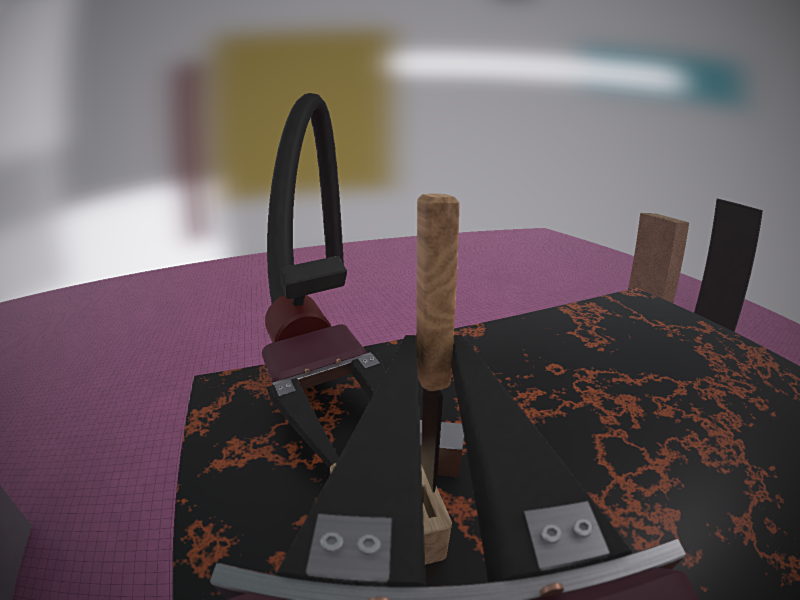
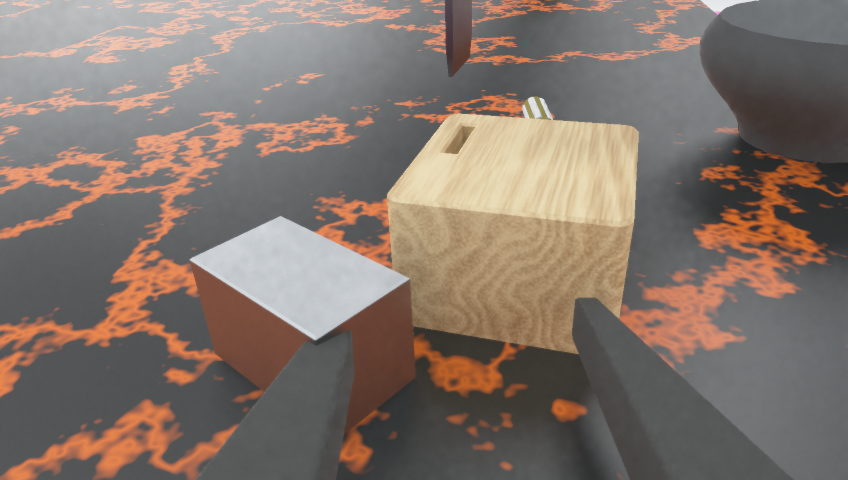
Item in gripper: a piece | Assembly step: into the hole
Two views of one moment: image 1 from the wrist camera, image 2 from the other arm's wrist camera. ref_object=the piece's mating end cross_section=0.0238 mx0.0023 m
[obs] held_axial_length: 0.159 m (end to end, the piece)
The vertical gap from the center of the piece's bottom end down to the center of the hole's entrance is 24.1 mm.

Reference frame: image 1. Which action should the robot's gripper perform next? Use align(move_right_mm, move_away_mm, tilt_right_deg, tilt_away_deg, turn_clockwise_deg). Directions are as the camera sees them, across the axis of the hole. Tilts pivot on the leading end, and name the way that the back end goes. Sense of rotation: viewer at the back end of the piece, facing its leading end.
align(-0.1, 0.5, 0, 0, 0)
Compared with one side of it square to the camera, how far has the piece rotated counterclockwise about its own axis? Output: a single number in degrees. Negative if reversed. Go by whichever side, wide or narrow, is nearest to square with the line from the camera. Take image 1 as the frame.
+19
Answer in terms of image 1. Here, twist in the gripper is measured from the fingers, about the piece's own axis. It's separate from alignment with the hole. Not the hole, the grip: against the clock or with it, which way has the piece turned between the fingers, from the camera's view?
against
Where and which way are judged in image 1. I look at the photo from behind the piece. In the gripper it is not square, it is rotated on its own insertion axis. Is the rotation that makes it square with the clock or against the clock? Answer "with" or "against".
with
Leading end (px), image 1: (428,478)
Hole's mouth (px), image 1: (426,501)
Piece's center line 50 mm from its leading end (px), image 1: (431,416)
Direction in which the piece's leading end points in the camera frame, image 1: [0.00, 0.93, 0.38]
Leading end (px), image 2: (459,66)
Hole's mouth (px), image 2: (459,137)
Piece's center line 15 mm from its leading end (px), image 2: (459,18)
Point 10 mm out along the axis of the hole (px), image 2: (459,109)
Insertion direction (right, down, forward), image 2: [0.04, 0.86, 0.51]
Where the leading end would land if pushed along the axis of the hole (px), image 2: (460,136)
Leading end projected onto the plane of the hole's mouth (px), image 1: (426,501)
